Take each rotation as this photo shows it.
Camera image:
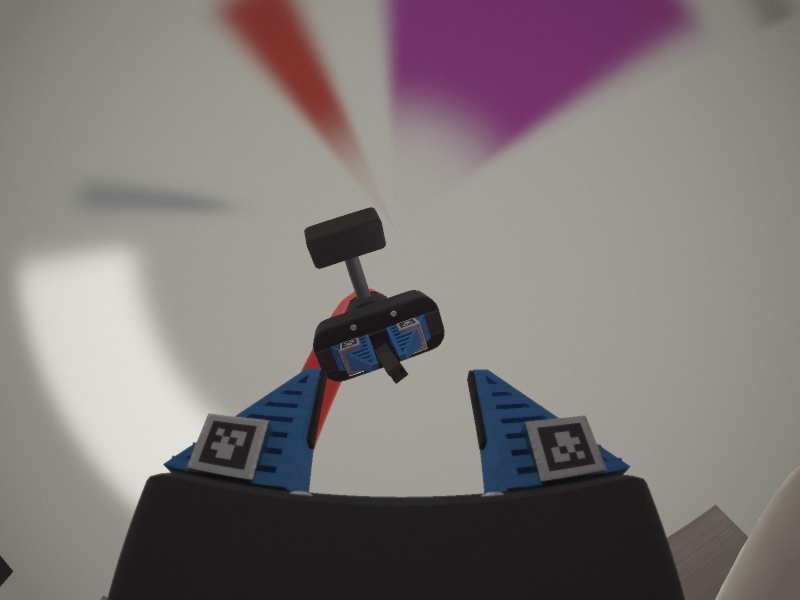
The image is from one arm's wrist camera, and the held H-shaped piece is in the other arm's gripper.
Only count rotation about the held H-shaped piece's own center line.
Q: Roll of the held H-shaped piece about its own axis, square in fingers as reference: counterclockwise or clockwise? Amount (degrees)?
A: 18° counterclockwise
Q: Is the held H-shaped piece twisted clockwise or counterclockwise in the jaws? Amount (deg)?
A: 18° counterclockwise
